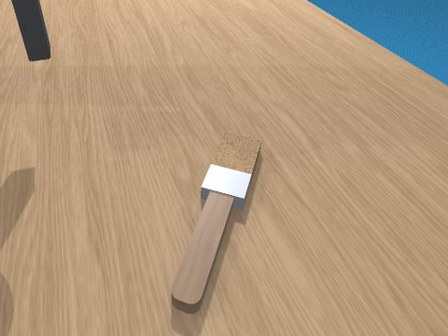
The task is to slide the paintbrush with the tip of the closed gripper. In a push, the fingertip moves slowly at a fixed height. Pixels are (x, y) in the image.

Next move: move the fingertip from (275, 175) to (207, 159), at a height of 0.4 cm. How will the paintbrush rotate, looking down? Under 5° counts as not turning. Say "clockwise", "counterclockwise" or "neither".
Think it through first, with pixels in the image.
In the image, it goes mostly left.
The center of mass is at (222, 197).
The push's line passes above the center of mass.
Pushing left, above the center of mass, turns it counterclockwise.
Answer: counterclockwise
